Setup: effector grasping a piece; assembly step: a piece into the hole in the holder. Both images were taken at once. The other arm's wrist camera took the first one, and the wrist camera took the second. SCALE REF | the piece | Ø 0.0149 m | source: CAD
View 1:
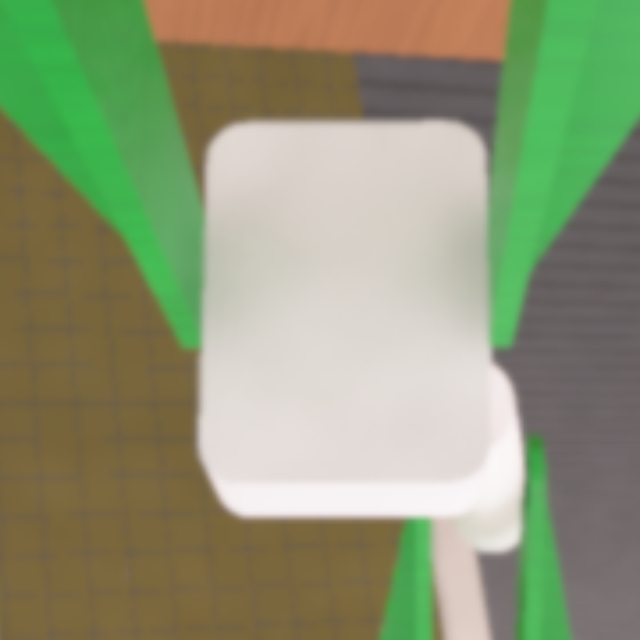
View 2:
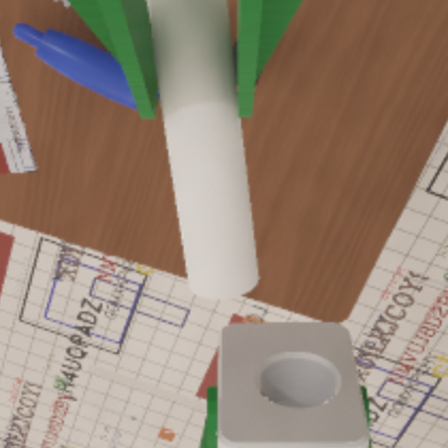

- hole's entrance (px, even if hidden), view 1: [334, 350]
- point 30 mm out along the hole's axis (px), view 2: [301, 266]
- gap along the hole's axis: 25.9 mm
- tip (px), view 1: [460, 406]

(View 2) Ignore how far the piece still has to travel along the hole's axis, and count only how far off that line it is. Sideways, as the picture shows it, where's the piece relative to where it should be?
Too far left

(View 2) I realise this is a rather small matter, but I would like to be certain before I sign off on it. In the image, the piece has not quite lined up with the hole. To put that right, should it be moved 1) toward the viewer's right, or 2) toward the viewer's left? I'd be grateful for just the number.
1

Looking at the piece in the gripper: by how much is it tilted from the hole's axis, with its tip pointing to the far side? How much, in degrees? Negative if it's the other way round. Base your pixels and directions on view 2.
-4

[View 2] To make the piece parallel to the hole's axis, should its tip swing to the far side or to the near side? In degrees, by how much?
far side, 4 degrees
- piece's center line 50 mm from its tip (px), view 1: [480, 475]
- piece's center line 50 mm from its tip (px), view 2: [192, 52]
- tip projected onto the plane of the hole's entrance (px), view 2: [225, 376]
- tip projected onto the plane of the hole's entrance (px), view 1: [467, 342]

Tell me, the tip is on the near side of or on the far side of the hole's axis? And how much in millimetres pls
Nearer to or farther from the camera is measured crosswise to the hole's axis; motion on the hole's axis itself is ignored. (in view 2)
far side, 0.3 mm
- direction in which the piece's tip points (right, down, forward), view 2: [0.12, 0.89, 0.43]
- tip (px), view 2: [223, 281]
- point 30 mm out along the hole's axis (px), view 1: [344, 422]
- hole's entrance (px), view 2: [297, 378]

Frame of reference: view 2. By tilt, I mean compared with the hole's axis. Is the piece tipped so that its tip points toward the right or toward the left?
Its tip points toward the right.

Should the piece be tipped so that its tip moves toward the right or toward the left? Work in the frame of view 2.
Its tip should move toward the left.

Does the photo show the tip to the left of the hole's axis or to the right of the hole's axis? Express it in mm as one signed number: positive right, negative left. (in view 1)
+16.3
